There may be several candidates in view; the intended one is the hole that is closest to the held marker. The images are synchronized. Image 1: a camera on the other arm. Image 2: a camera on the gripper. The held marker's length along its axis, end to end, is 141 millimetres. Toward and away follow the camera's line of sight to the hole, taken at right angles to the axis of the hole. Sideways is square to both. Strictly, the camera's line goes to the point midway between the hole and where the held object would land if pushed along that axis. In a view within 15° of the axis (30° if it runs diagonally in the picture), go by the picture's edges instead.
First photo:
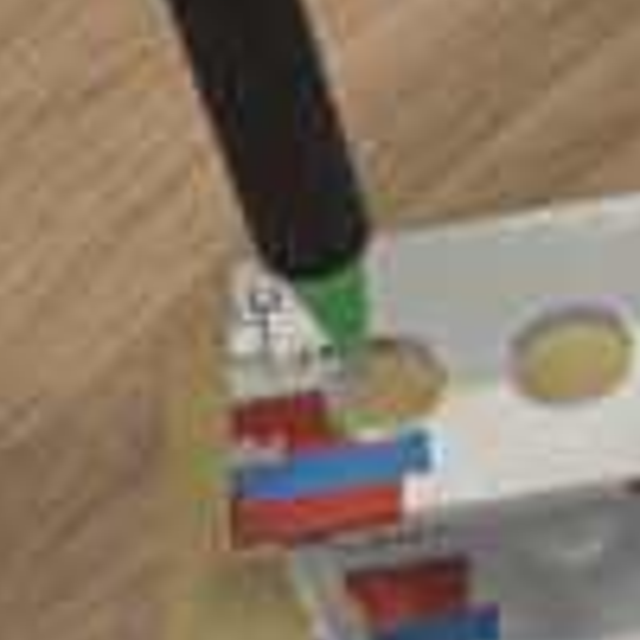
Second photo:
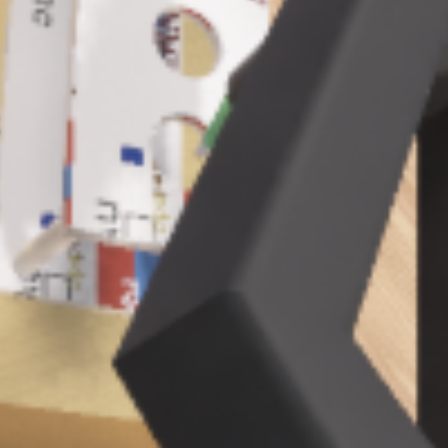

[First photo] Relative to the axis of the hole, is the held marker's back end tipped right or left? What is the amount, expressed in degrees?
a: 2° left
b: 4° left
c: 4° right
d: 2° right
d
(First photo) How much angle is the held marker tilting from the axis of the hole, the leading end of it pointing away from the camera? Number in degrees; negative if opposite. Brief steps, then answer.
If it were straight, the held marker would be seen about 39° from end-on
It's seen about 41° from end-on
Its back end leans 41 - 39 = 2° away from the camera, so its leading end points toward the camera
So: -2
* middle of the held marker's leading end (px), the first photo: (362, 374)
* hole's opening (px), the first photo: (381, 387)
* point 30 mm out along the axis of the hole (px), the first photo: (316, 220)
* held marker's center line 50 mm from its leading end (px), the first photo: (255, 62)
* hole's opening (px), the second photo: (189, 152)
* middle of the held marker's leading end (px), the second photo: (198, 154)
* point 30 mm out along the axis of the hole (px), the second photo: (277, 85)
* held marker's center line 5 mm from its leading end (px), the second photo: (210, 143)
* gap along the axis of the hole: 3.1 mm
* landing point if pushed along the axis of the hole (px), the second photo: (189, 160)
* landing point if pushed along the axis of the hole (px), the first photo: (368, 390)
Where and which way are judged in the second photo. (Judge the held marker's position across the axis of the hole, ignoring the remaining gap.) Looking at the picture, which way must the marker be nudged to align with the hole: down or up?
Up
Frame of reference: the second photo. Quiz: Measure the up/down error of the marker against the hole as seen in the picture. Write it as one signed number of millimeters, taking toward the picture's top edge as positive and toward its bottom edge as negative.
-1.1 mm
